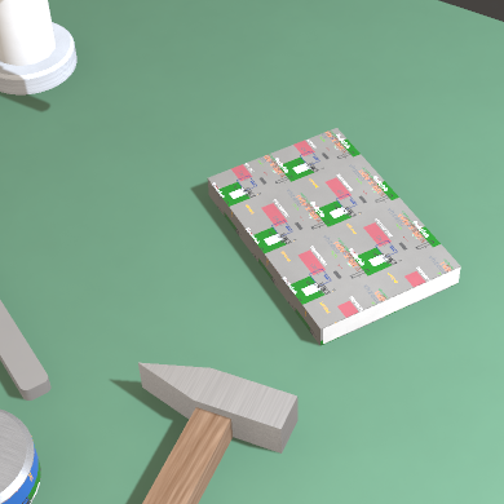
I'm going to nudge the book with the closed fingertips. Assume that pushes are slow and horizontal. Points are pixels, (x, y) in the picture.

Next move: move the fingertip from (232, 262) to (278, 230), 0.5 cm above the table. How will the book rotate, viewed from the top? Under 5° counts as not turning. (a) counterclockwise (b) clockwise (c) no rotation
b
